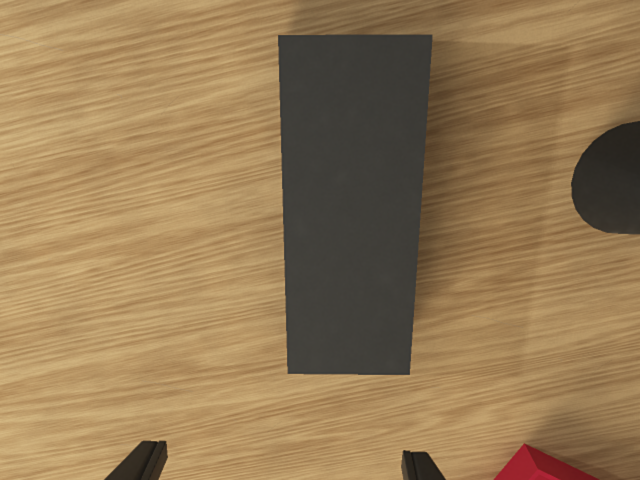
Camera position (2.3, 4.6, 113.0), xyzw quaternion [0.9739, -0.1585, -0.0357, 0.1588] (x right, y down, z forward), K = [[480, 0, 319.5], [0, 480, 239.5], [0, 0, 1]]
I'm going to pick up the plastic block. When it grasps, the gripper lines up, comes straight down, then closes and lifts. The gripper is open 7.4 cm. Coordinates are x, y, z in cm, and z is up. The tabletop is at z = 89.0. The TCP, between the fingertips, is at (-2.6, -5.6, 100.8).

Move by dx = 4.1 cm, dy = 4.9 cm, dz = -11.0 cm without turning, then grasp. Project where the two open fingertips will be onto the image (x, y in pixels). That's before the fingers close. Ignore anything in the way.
(273, 188) and (423, 194)

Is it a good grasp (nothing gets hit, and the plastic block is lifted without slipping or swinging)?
Yes

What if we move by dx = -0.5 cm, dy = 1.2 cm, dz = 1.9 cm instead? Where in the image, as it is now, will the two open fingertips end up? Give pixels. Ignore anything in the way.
(110, 468) and (381, 479)

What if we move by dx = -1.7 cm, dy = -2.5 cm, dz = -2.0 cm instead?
(170, 471) and (367, 479)
